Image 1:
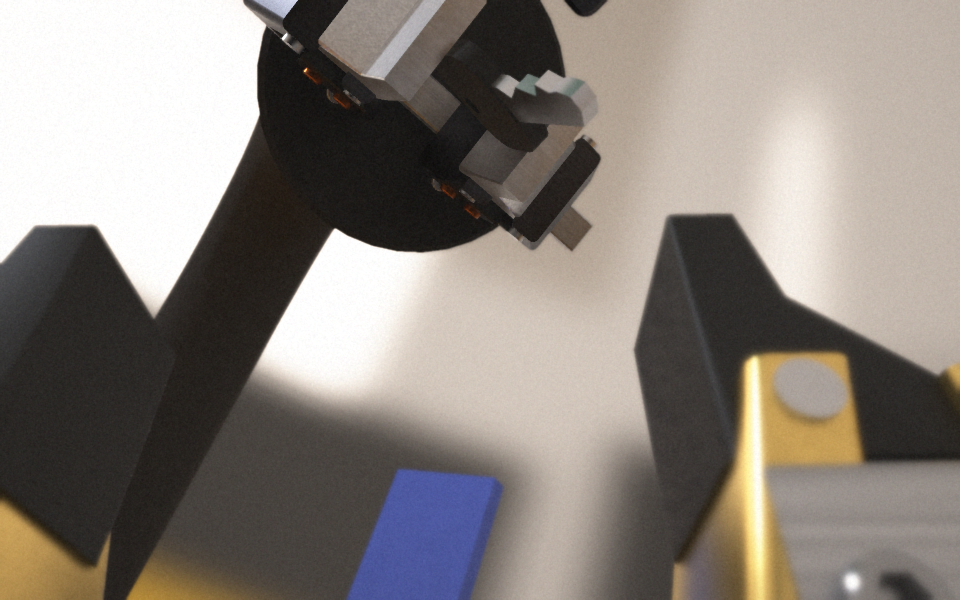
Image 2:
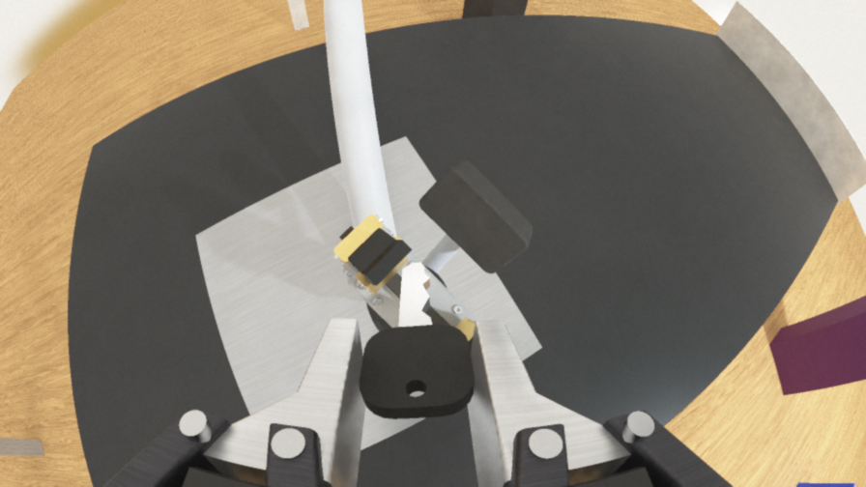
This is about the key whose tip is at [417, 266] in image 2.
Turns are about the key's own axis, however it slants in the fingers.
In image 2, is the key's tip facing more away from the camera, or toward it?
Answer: away
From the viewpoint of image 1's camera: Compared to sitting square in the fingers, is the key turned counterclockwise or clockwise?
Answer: clockwise
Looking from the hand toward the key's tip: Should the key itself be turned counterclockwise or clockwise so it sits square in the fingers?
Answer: clockwise
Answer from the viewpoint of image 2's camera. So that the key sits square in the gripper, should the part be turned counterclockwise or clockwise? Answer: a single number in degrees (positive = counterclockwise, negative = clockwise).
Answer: -6
